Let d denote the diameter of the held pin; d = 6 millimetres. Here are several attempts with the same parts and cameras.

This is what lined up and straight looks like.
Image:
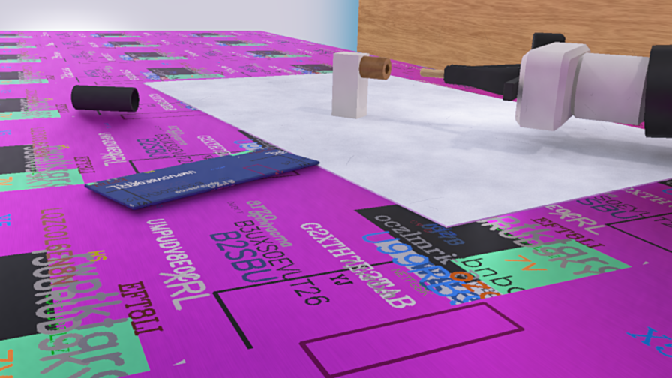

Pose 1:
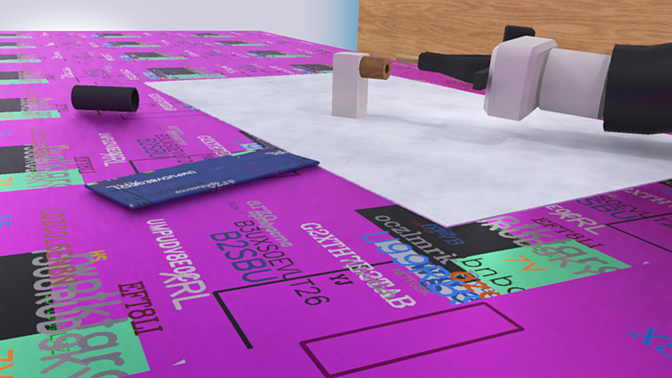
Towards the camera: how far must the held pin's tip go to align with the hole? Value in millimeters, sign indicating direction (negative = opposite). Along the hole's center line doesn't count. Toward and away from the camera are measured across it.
9.0
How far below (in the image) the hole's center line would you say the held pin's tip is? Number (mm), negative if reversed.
-9.5
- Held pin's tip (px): [396, 57]
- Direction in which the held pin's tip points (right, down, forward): [-0.89, -0.22, 0.39]

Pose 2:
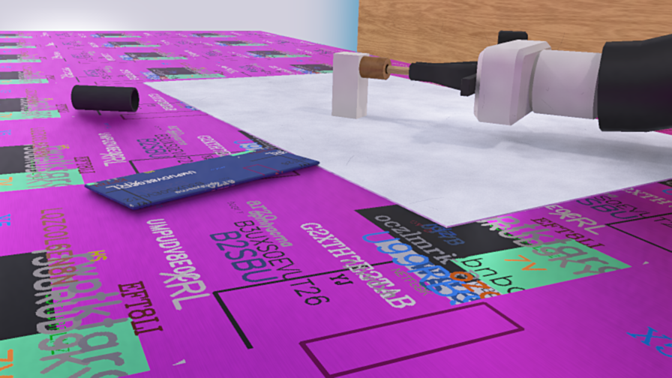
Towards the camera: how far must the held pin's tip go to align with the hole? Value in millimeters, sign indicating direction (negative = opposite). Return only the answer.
0.3
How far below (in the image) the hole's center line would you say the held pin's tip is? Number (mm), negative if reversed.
0.1
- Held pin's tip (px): [387, 69]
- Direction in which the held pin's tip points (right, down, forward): [-0.88, -0.18, 0.44]

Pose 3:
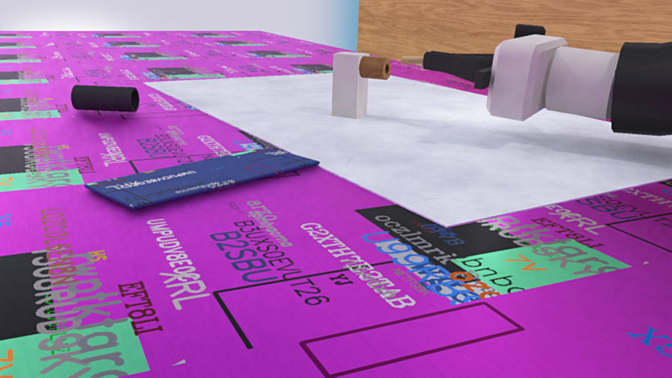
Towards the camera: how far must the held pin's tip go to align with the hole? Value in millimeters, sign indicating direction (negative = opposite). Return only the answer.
2.1
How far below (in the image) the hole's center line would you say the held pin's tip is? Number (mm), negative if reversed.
-7.8
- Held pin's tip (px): [401, 60]
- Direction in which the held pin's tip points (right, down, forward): [-0.89, -0.11, 0.44]

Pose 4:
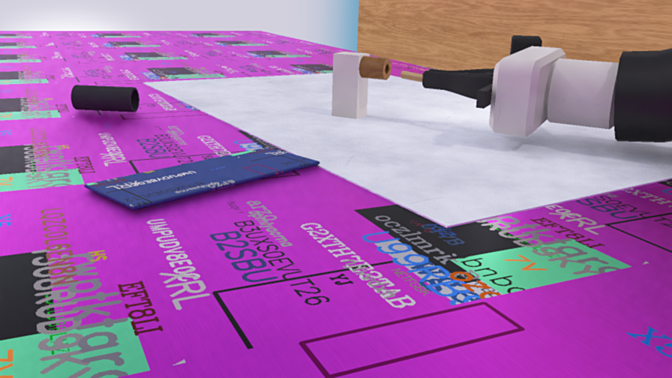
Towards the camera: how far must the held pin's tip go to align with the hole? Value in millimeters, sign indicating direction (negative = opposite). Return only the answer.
3.4
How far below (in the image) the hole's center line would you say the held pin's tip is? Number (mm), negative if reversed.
3.1
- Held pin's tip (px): [401, 74]
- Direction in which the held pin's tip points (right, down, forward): [-0.85, -0.26, 0.45]

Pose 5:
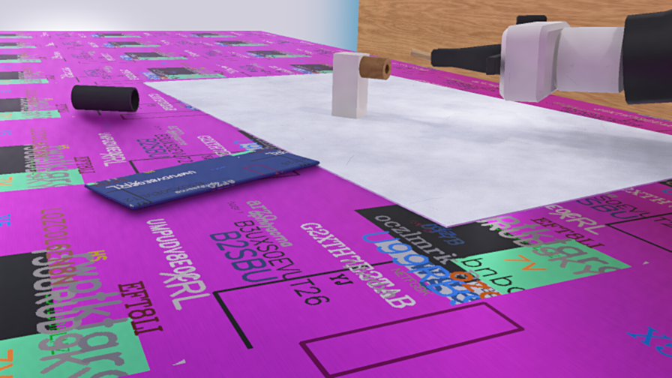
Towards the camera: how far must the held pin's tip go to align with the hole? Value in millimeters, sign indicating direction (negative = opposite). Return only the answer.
18.6
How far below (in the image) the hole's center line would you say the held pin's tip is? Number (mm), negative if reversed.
-14.7
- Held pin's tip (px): [411, 52]
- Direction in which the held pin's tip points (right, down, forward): [-0.81, -0.33, 0.47]

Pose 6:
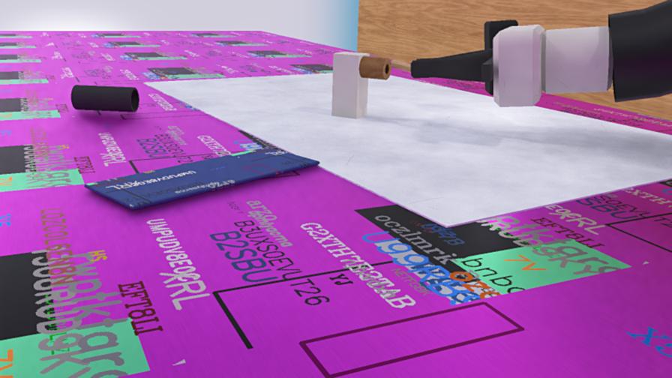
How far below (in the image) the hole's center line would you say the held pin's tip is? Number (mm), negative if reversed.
-4.8
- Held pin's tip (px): [392, 63]
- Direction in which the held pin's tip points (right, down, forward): [-0.77, -0.33, 0.54]

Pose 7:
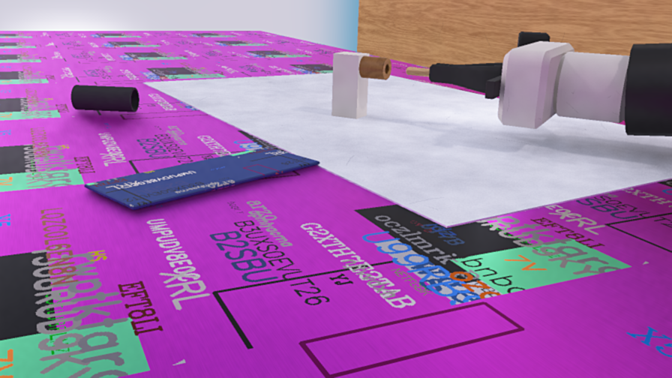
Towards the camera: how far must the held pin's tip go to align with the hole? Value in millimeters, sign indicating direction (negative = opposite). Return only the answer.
-0.1
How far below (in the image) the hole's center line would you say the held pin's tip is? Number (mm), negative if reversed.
0.0
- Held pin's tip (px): [407, 70]
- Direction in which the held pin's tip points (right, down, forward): [-0.88, -0.17, 0.44]
